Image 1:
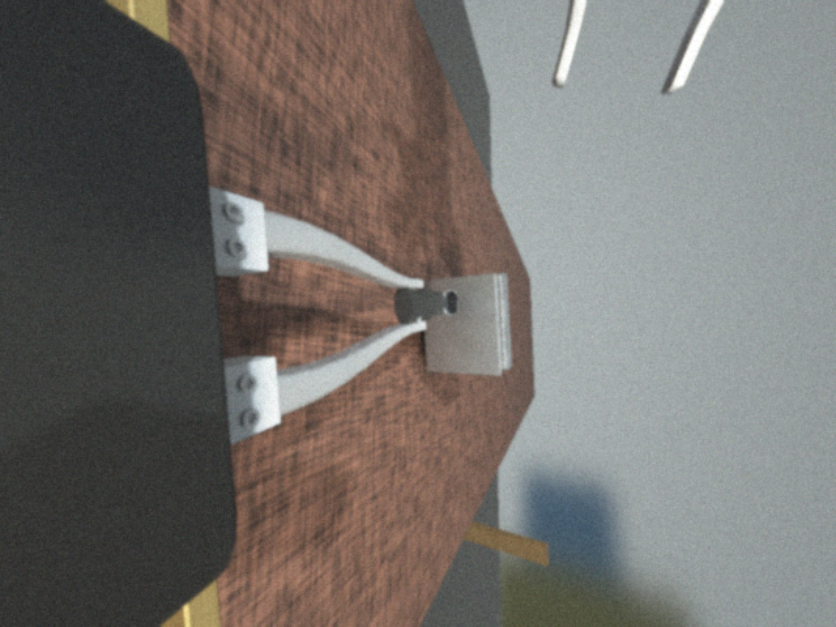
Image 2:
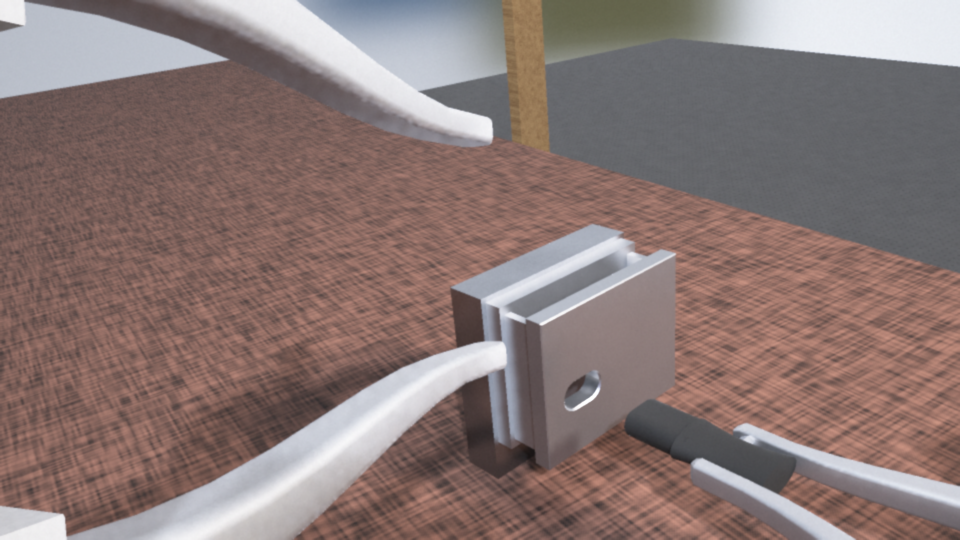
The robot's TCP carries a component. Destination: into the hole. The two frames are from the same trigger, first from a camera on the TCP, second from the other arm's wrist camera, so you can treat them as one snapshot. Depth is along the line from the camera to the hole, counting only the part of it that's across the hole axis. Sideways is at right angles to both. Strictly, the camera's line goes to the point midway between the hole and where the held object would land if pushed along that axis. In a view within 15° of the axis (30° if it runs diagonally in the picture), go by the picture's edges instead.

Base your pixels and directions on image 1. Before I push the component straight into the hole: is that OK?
Yes. It's lined up and straight, so guide it straight in.
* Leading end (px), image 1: (438, 303)
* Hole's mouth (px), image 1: (450, 302)
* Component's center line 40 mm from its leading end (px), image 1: (411, 304)
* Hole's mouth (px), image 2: (583, 390)
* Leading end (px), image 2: (639, 416)
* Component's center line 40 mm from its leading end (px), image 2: (748, 465)
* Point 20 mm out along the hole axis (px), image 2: (628, 411)
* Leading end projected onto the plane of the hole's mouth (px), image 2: (583, 390)
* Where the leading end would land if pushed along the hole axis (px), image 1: (450, 302)
